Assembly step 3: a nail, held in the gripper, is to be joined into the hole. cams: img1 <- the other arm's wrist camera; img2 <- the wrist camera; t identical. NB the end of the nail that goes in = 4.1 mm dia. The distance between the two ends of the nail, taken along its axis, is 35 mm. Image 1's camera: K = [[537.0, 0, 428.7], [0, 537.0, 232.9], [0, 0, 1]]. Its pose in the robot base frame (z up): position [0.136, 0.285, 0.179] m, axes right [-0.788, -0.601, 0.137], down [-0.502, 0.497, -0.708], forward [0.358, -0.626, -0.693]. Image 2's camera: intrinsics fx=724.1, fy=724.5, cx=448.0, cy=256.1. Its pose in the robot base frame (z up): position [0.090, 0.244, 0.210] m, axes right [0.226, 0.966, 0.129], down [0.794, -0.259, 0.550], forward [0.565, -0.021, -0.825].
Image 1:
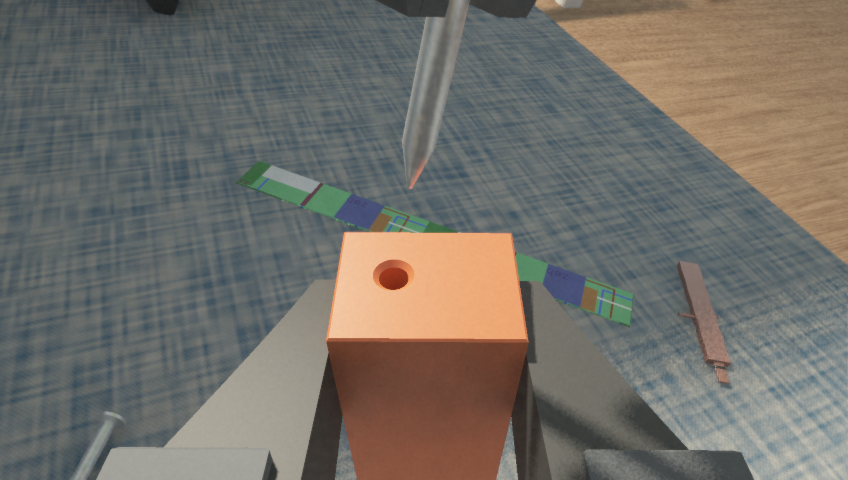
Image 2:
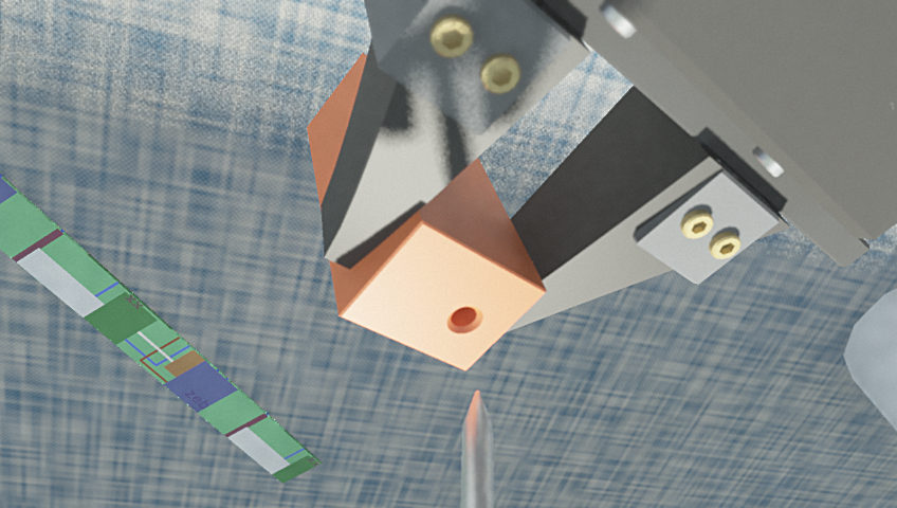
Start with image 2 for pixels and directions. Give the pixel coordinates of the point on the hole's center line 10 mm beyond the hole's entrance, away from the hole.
[481, 364]

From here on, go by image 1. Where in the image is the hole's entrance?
[393, 274]

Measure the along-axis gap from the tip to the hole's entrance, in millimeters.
16 mm

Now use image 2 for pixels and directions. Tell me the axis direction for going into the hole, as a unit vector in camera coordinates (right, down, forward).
[-0.23, -0.61, 0.76]

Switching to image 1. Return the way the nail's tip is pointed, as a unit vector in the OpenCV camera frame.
[-0.20, 0.81, 0.55]

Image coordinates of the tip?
[409, 187]

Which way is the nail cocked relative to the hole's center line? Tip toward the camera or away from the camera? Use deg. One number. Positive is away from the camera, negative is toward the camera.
-9

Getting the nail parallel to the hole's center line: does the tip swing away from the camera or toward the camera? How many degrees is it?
away, 9 deg

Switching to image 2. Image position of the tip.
[477, 391]

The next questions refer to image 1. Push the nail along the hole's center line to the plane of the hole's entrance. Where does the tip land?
[411, 272]

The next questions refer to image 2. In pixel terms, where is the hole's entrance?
[465, 320]

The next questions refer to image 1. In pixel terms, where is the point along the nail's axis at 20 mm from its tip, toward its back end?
[443, 26]

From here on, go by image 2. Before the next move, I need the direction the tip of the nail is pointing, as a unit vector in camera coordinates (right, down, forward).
[0.03, -0.62, 0.78]

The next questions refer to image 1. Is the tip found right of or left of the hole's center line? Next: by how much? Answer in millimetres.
right, 3 mm

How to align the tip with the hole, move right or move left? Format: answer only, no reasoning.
left

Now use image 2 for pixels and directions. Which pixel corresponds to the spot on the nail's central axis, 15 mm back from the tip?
[477, 482]

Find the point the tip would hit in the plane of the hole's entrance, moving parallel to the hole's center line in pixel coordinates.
[451, 316]

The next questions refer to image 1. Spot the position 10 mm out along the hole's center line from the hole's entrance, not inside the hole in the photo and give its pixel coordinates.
[390, 225]

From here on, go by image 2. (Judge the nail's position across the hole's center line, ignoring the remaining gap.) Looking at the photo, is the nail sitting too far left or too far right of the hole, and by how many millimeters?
Too far left, 2 mm

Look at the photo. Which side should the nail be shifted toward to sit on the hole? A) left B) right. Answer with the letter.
B
